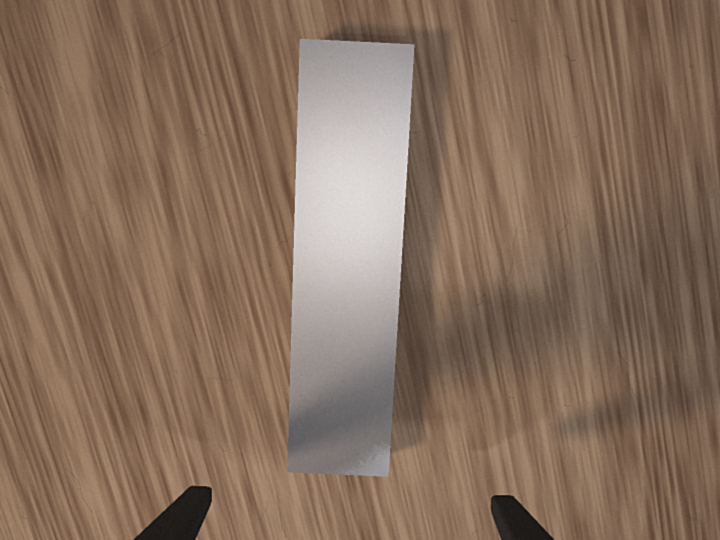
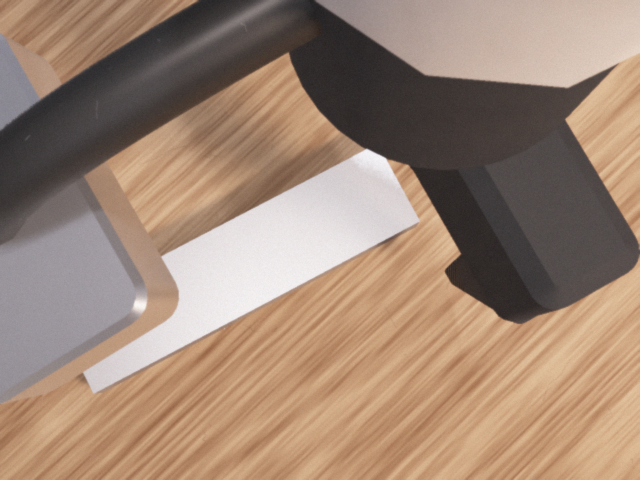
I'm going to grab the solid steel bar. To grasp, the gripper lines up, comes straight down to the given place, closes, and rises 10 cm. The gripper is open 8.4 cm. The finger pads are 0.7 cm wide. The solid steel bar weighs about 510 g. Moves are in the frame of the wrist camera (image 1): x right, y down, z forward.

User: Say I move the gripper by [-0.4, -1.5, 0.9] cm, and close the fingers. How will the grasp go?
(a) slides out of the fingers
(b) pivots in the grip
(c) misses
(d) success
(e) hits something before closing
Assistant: c

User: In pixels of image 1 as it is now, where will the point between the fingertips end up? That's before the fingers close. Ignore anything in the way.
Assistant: [337, 439]

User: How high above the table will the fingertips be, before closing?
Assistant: 1.9 cm

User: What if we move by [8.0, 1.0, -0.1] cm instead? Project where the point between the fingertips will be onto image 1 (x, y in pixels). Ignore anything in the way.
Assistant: [618, 534]
